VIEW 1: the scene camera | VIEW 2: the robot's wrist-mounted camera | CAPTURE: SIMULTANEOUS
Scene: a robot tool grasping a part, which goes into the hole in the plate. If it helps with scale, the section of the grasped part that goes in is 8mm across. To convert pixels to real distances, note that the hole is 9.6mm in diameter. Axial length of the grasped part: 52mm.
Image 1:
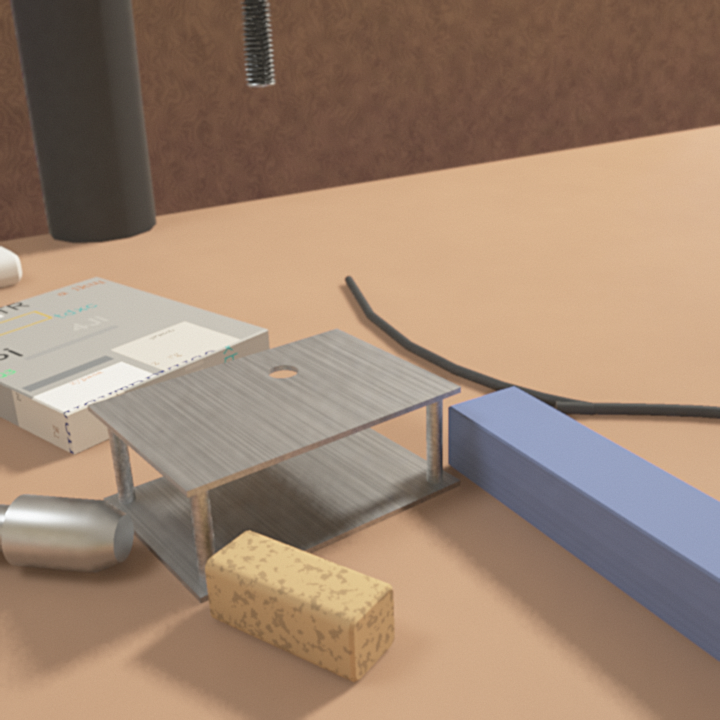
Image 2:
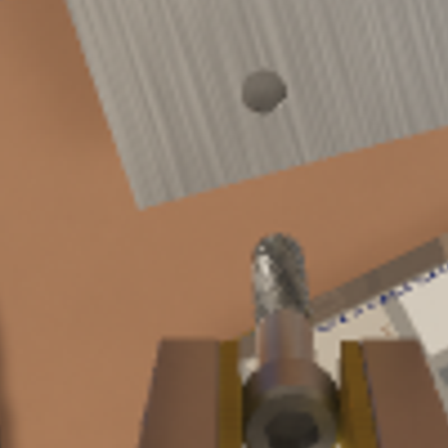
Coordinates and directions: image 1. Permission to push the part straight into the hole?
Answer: Yes. It's lined up and straight, so guide it straight in.
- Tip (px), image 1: x=260, y=84
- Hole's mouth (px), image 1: x=282, y=371
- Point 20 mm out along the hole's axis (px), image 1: x=278, y=310
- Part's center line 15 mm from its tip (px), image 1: x=256, y=25
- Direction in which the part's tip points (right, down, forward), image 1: [0.03, 0.92, 0.40]
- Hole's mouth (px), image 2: x=263, y=91
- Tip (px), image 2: x=278, y=256
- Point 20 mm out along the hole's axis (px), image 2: x=266, y=121
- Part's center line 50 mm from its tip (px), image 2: x=291, y=423
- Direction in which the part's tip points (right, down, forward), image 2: [0.00, -0.50, 0.87]
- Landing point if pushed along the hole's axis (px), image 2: x=263, y=92
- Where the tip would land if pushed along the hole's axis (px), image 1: x=282, y=371
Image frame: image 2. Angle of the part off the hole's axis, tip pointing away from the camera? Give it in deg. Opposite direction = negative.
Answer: 0
